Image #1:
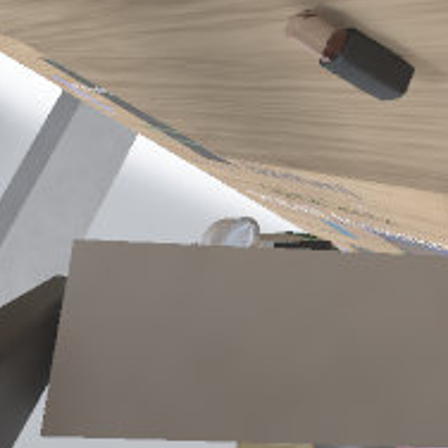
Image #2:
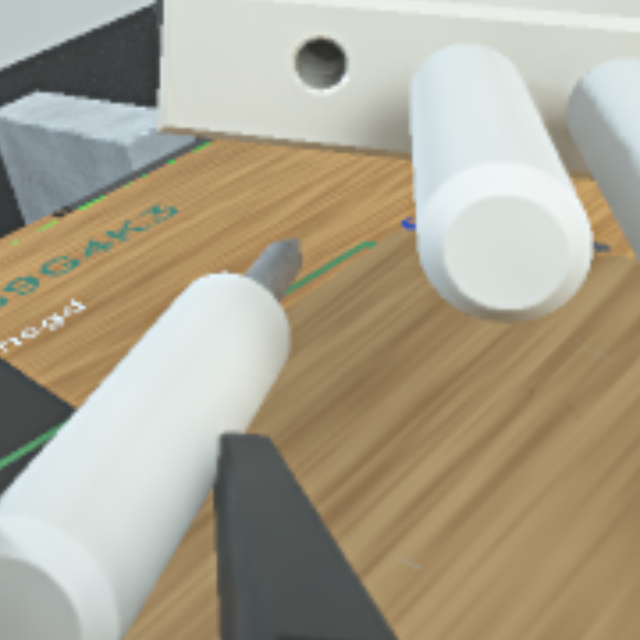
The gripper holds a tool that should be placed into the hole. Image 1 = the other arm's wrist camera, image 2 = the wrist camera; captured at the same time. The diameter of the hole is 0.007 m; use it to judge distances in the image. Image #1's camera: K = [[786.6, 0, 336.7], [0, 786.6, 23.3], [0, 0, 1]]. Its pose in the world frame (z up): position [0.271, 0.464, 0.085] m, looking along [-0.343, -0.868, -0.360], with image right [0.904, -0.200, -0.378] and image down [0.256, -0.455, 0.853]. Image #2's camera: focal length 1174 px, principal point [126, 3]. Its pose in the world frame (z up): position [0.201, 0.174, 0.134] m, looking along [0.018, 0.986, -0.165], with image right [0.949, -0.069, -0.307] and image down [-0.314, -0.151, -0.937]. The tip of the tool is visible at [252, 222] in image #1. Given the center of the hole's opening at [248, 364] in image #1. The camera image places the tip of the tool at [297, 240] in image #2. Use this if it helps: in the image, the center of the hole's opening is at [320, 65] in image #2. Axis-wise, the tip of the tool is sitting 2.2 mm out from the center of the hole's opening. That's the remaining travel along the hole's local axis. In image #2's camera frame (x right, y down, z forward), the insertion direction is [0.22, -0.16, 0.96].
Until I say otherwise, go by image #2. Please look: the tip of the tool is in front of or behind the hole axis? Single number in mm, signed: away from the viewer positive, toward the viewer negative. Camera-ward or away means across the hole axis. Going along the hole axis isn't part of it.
24.0

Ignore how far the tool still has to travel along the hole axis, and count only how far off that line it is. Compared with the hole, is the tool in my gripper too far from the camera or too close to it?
It's too far from the camera.

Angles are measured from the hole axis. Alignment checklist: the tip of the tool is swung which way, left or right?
right
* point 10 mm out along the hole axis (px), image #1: [249, 367]
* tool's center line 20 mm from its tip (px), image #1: [237, 240]
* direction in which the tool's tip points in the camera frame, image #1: [0.25, -0.41, -0.88]
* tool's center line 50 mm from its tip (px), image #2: [173, 410]
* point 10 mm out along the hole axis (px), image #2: [315, 82]
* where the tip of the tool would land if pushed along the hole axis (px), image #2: [298, 235]
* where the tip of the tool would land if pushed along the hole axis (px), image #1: [252, 219]

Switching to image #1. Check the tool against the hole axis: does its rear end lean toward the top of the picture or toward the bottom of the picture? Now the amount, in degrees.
up, 0.4 degrees
